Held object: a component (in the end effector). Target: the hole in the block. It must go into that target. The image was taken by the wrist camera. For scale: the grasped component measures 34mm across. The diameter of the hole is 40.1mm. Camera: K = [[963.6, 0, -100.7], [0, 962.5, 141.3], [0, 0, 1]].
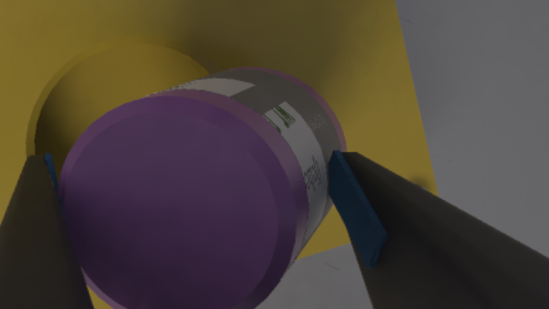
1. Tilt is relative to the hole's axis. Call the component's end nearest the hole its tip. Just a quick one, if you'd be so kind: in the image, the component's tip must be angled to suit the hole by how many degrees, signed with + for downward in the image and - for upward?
-5°
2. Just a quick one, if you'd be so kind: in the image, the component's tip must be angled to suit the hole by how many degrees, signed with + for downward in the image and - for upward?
-5°
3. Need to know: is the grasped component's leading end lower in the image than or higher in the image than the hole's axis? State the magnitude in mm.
Higher, 1 mm
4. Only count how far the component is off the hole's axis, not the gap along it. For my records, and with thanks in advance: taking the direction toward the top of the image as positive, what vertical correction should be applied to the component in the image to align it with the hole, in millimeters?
-1 mm
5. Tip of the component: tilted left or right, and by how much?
Right by 30°
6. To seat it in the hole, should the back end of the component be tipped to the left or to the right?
right
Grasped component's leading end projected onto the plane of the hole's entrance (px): (234, 140)
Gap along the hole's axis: 10 mm
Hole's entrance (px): (135, 143)
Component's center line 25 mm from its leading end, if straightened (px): (302, 196)
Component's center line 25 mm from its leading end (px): (220, 177)
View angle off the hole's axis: 20°
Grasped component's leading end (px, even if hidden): (251, 154)
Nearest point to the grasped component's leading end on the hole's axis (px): (146, 157)
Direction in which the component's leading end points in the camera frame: [0.52, -0.14, 0.84]
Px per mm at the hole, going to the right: 5.0
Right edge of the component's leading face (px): (336, 162)
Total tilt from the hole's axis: 31°
